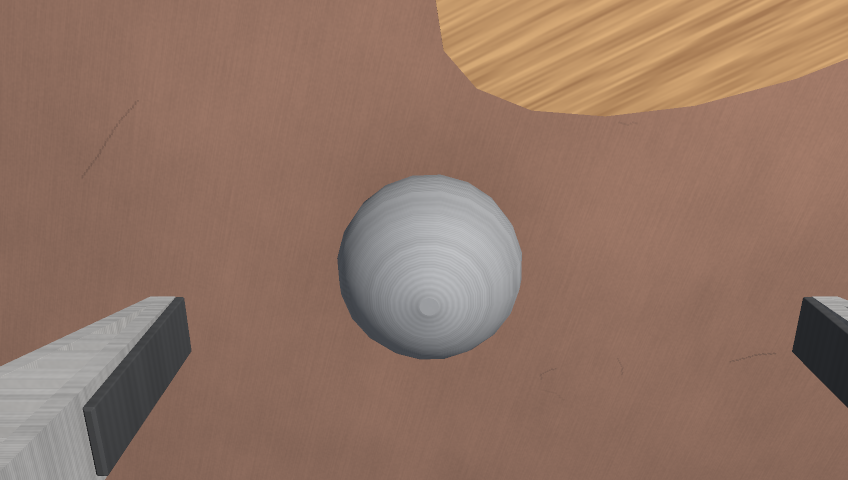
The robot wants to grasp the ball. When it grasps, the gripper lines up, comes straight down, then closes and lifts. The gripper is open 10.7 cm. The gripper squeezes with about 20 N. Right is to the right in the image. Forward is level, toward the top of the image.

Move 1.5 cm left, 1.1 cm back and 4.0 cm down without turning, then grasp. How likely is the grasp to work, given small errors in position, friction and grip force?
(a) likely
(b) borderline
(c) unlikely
a

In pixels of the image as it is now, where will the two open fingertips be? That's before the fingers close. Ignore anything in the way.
(188, 289) and (638, 289)

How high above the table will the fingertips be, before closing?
2.6 cm
